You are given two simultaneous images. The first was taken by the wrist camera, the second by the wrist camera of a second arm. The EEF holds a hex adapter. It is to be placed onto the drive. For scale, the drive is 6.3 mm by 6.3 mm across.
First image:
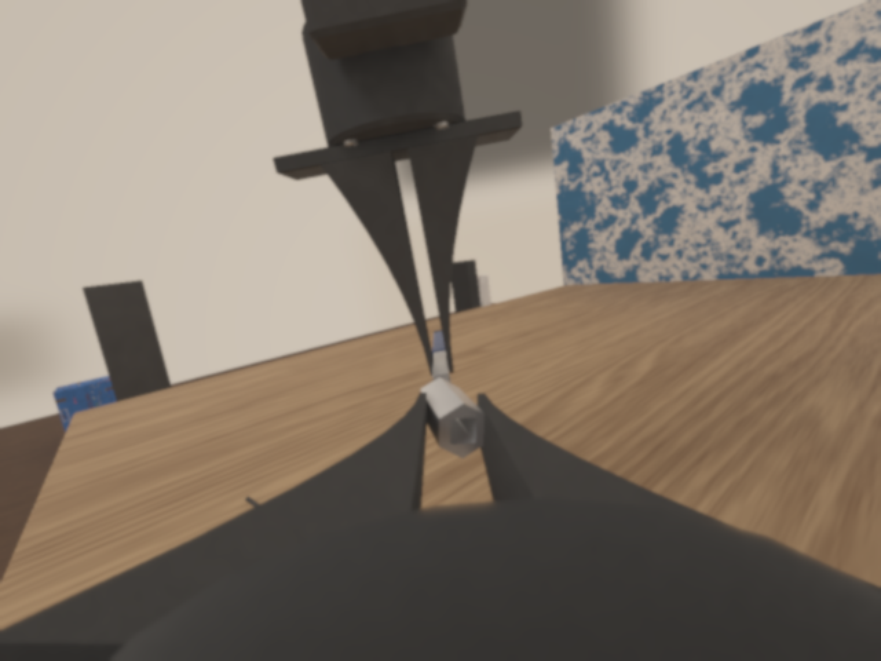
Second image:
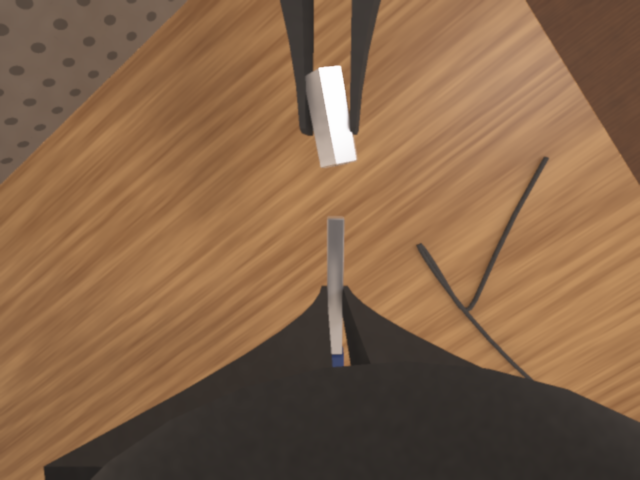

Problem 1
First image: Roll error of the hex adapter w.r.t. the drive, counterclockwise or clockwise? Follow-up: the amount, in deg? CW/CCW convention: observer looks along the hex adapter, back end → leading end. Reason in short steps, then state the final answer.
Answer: Across its leading end, its midline runs from [420, 399] to [457, 398]
Matched to the drive, that would run from [420, 403] to [457, 394]
So it's rolled about 11° clockwise
So: Clockwise, 11 deg

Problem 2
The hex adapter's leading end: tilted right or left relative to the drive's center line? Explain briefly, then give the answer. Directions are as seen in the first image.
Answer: Leading end at [439, 398]
30 mm back along its center line: [463, 431]
If it were straight, that would be at [439, 431]
The difference has a component of 23.6 px right
At about 3.95 px/mm, that's 23.6 / 3.95 = 6.0 mm
Its back end leans asin(6.0 / 30) = 12° that way, so its leading end points left
So: Left

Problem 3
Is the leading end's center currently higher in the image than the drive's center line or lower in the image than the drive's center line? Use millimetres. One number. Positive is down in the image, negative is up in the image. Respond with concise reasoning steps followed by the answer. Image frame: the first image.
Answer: Leading end at [439, 398], drive at [442, 382]
Gap along the axis ≈ 19.1 mm
Pushed straight on, it lands at [438, 385]
Its miss has a component of 2.2 px down in the image
Scale that way ≈ 2.62 px/mm
Offset = 2.2 / 2.62 = 0.8 mm
So: 0.8

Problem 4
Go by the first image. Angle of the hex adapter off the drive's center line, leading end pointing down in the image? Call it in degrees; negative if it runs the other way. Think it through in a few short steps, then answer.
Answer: Leading end at [439, 398]
30 mm back along its center line: [463, 431]
If it were straight, that would be at [439, 431]
The difference has a component of 0.8 px down in the image
At about 3.83 px/mm, that's 0.8 / 3.83 = 0.2 mm
Its back end leans asin(0.2 / 30) = 0° that way
So: 0

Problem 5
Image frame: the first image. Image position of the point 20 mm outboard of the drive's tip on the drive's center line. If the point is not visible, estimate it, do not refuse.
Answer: [442, 397]

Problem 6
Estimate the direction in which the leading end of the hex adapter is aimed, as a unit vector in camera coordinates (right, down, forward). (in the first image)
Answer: [-0.21, -0.11, 0.97]

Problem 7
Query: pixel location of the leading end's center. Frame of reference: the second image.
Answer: [339, 164]

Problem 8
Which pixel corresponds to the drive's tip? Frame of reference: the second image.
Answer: [335, 217]

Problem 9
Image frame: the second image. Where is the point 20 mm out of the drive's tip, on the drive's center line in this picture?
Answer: [336, 162]

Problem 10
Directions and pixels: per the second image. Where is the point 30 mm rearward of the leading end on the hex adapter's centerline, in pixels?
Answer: [323, 75]

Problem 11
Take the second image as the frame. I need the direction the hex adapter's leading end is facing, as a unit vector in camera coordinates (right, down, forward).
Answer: [0.20, 0.96, 0.20]

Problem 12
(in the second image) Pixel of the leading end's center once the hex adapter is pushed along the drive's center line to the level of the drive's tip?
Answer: [339, 216]

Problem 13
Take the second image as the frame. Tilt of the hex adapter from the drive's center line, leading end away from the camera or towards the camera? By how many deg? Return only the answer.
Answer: Towards, 2 deg

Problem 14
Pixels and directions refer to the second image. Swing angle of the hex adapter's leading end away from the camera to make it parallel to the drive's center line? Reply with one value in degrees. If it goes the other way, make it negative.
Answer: 2
